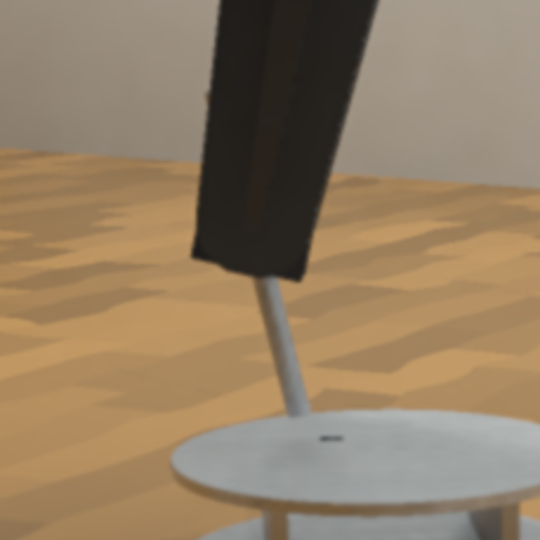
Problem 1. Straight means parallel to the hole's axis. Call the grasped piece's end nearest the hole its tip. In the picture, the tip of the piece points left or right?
right

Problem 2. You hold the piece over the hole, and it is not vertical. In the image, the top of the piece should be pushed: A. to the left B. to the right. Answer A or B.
B

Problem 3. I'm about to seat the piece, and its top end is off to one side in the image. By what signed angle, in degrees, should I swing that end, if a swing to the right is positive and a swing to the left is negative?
12°

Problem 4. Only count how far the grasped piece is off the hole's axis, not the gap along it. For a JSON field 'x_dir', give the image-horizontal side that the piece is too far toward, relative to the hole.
left

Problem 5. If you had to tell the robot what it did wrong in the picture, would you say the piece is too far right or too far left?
I'd say it's too far left.

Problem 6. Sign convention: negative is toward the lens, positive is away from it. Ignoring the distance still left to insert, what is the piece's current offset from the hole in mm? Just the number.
3.4

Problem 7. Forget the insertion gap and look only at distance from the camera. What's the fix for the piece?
Move it toward the camera.

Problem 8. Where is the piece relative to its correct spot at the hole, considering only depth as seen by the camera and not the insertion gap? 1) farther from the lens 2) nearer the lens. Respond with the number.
1
